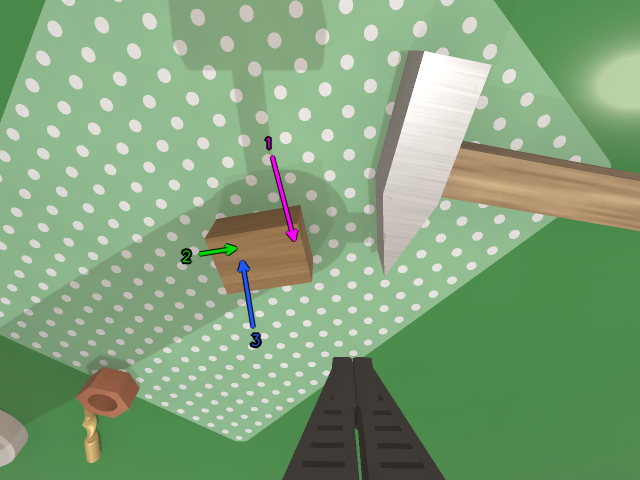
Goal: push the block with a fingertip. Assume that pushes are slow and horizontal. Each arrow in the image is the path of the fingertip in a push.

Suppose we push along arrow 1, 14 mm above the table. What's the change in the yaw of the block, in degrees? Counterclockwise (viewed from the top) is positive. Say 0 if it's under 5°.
-29
